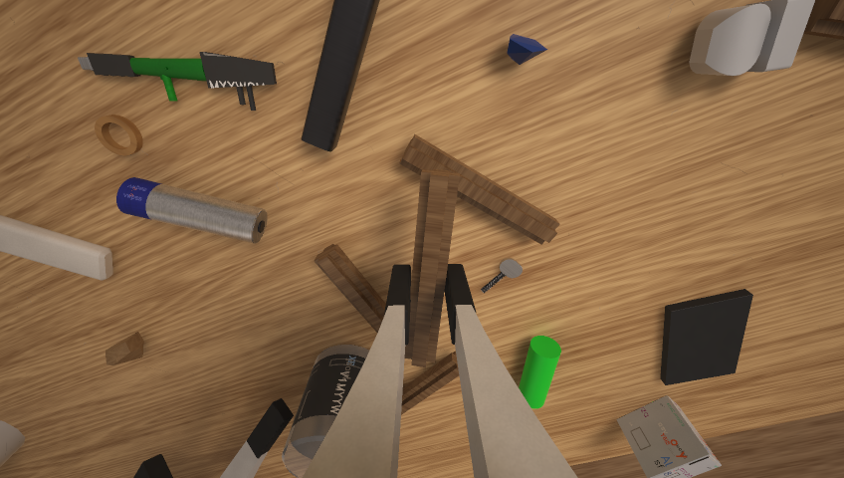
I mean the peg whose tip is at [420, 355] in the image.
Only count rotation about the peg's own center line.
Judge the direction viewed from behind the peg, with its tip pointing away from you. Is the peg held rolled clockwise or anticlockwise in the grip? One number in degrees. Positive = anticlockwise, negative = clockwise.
-7
